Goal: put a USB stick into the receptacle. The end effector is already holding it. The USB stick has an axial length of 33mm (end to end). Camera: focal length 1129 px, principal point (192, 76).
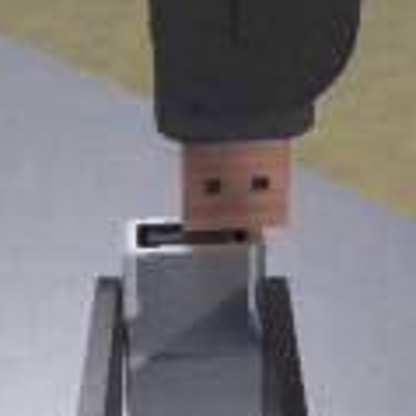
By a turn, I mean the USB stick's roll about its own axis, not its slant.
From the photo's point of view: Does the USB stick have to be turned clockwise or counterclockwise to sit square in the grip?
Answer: clockwise
